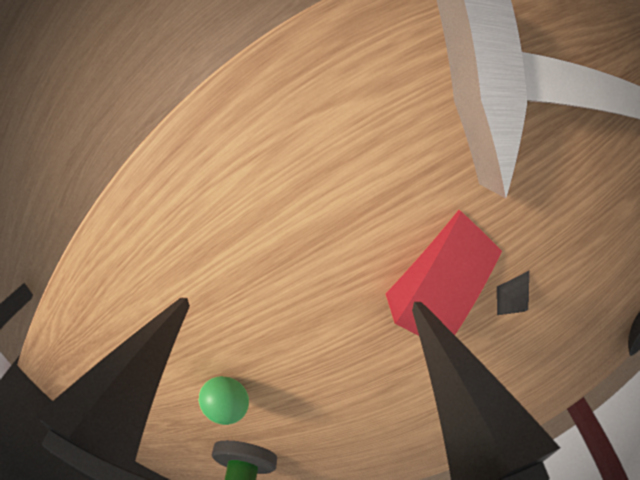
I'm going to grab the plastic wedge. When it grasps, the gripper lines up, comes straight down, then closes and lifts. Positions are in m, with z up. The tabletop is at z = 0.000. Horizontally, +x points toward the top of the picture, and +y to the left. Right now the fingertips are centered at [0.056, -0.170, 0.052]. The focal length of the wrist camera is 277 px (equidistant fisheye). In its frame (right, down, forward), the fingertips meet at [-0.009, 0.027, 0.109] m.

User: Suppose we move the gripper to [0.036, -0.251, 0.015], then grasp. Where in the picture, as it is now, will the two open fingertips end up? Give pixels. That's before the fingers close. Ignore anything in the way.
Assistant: [363, 292] and [505, 285]

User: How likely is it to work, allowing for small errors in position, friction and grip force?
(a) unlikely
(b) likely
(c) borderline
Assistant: a
